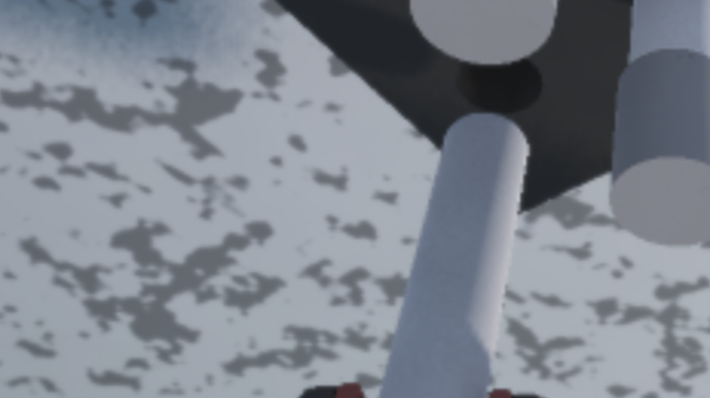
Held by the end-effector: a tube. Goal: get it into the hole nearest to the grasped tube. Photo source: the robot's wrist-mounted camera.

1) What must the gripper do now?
It's lined up and straight, so slide it straight in.
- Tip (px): (487, 140)
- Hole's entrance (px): (498, 81)
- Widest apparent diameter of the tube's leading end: 75 px
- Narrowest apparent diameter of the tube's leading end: 52 px
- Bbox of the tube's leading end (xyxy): [450, 112, 524, 166]
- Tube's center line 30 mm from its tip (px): (438, 369)
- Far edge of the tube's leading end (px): (482, 165)
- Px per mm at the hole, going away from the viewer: 5.7
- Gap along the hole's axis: 10 mm
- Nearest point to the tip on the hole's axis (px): (486, 137)
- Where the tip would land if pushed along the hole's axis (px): (499, 83)
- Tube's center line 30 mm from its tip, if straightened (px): (438, 369)
